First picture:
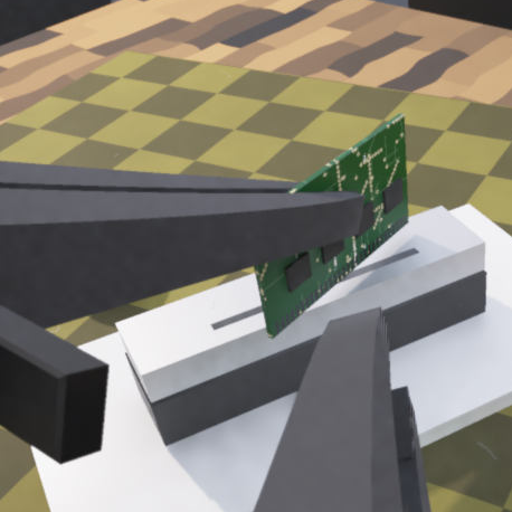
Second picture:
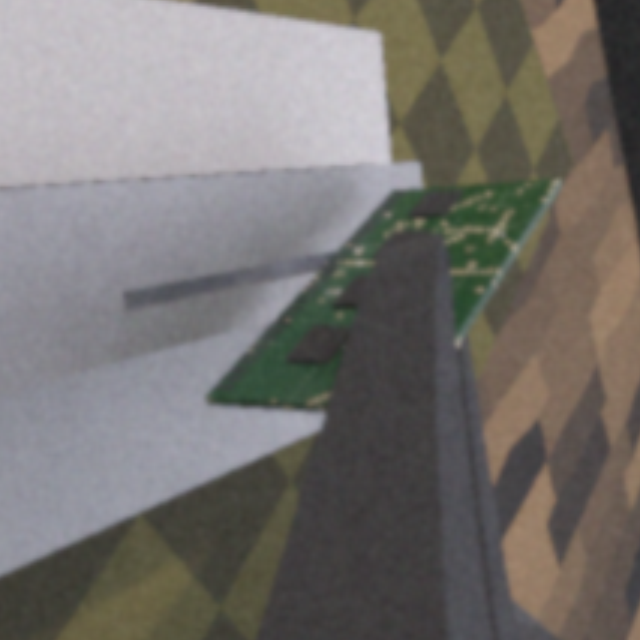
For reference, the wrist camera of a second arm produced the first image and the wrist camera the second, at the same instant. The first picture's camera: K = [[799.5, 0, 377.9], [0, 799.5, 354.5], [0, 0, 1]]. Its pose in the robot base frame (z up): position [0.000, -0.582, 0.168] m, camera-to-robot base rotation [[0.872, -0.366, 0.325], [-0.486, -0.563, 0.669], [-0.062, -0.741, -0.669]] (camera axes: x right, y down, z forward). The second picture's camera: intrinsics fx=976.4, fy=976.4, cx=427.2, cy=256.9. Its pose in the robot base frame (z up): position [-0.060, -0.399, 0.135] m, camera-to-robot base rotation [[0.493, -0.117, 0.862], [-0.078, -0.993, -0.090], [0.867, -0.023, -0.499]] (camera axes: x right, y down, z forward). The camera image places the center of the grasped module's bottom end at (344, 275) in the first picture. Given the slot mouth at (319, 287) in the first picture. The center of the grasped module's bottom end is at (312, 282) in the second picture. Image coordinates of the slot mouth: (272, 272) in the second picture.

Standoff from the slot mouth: 3 mm
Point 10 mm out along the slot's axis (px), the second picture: (322, 271)
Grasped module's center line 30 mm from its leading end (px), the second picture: (469, 280)
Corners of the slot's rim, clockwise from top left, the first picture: (209, 324), (414, 247), (419, 252), (214, 330)
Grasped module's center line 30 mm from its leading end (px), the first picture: (333, 180)
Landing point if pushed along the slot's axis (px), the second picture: (298, 282)
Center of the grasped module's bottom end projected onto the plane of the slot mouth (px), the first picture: (345, 283)
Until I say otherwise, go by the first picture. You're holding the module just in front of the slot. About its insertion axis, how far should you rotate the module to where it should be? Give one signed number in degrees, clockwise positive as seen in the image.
+25°
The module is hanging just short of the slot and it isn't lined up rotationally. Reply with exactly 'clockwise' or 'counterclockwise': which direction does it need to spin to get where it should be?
clockwise
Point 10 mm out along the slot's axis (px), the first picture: (315, 257)
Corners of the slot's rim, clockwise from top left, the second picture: (123, 291), (376, 242), (378, 258), (125, 314)
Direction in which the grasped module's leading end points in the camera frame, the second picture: [-0.87, 0.02, 0.50]
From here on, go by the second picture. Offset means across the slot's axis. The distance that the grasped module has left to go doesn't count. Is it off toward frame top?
No
